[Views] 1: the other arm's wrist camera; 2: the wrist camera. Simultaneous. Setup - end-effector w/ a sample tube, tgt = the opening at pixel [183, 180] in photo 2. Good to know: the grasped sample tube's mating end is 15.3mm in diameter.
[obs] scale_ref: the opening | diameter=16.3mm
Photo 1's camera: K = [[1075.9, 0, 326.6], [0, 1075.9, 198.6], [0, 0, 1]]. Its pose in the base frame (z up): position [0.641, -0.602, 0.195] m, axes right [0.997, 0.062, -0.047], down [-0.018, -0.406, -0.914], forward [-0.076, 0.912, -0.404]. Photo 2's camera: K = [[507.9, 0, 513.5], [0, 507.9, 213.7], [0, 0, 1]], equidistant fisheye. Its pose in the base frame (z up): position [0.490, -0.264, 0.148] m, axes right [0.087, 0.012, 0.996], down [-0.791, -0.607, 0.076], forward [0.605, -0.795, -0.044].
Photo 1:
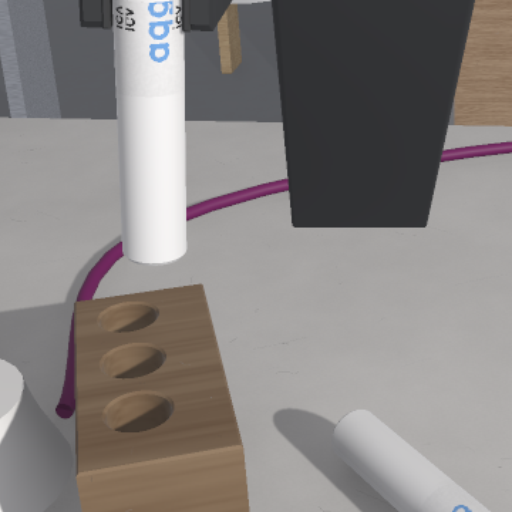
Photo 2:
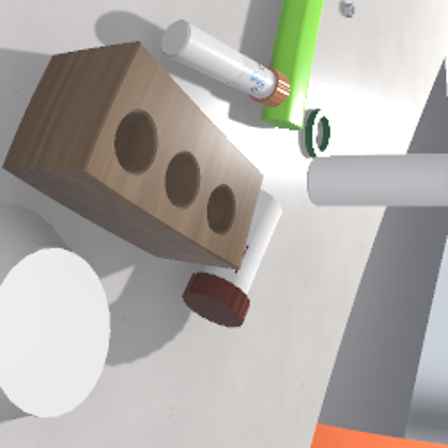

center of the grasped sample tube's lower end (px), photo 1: (154, 252)
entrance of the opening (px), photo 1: (132, 360)
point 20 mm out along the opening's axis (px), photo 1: (123, 293)
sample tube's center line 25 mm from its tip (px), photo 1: (152, 155)
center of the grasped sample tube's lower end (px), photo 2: (315, 181)
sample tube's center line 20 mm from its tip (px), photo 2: (377, 180)
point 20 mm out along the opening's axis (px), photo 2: (234, 183)
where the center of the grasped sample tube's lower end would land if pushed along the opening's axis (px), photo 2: (216, 175)
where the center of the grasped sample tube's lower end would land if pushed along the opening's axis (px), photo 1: (171, 386)

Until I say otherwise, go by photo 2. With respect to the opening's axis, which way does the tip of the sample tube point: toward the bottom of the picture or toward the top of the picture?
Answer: down

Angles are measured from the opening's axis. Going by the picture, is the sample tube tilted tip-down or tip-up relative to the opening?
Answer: tip-down

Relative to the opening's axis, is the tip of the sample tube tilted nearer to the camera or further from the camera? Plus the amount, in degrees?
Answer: nearer, 3°

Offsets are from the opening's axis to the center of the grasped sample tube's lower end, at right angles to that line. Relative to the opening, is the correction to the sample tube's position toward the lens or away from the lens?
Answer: Toward the lens

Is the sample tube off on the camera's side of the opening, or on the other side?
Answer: the other side
